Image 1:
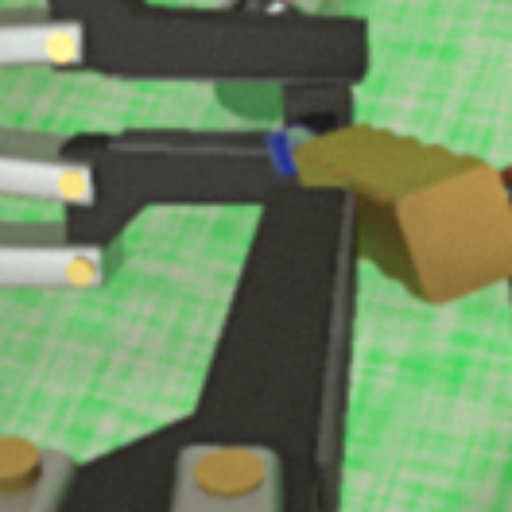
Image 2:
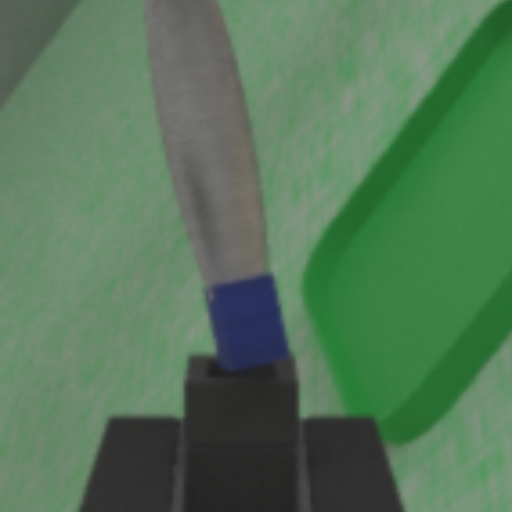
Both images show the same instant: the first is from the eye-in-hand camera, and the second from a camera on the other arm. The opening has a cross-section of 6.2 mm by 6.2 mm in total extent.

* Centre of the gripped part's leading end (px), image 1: (286, 146)
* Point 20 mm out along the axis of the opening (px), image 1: (327, 177)
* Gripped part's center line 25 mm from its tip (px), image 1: (320, 164)
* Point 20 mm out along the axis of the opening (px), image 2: (241, 159)
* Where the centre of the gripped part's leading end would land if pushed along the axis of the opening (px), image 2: (254, 382)
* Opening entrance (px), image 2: (241, 368)
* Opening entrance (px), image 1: (320, 133)
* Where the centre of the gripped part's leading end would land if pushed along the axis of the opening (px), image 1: (286, 142)
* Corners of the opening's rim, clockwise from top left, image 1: (298, 114), (340, 112), (342, 152), (300, 154)

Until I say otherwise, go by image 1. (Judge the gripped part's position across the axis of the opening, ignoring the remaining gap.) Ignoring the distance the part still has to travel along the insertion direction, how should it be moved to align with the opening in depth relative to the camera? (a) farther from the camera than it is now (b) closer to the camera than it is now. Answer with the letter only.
b
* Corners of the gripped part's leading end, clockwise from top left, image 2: (219, 368), (274, 355), (291, 357), (233, 370)

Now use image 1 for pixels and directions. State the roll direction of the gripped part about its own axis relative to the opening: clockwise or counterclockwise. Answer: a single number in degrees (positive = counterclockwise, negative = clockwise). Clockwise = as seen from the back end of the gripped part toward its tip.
15

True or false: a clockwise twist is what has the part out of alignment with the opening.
False

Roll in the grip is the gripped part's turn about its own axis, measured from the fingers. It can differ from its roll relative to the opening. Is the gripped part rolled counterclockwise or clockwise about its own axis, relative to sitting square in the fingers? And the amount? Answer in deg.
Counterclockwise, 18°
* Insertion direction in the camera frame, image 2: [0.00, 1.00, 0.02]

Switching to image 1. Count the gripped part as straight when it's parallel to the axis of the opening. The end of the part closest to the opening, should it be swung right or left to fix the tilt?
It should be swung right.

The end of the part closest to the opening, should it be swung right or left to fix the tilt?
It should be swung right.
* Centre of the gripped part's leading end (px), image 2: (254, 363)

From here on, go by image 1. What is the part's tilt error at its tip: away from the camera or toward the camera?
The tip is off by 11° away from the camera.

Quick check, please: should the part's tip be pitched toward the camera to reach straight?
Yes

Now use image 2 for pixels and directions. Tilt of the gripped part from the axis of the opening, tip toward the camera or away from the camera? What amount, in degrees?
Toward, 9°

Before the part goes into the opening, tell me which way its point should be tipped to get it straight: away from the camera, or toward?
Away
